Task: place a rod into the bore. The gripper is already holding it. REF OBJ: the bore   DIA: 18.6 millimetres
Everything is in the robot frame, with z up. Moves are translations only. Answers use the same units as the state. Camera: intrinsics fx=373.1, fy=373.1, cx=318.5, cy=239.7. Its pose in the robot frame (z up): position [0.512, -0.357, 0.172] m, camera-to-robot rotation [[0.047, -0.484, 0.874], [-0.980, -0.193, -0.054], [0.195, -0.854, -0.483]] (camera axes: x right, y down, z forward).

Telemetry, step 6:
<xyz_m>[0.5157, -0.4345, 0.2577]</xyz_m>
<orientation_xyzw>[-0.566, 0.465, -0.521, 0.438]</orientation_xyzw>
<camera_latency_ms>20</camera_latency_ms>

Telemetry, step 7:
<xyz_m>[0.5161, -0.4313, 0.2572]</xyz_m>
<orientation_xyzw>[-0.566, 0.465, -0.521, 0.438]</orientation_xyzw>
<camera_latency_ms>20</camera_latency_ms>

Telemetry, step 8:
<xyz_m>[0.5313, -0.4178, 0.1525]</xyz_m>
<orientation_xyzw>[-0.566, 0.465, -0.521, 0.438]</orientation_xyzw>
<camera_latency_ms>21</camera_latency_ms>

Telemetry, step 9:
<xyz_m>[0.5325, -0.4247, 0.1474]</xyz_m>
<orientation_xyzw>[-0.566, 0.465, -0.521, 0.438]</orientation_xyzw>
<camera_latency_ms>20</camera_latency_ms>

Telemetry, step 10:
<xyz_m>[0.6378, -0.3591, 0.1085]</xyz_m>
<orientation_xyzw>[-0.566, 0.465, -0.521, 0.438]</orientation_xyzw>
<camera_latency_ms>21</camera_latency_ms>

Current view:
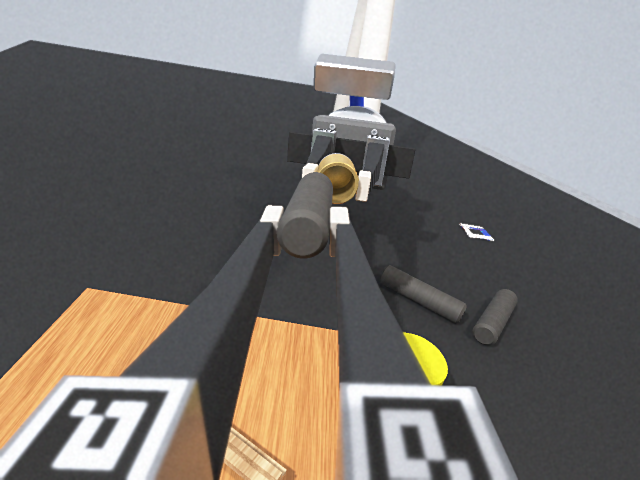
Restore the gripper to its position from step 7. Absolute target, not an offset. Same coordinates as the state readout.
[0.5161, -0.4313, 0.2572]
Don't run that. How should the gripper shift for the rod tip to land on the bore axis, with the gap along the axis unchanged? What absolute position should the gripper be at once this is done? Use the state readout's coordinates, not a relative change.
[0.6381, -0.3697, 0.1110]
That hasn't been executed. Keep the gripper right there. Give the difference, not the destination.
[0.0000, 0.0000, 0.0000]
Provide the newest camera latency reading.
21 ms
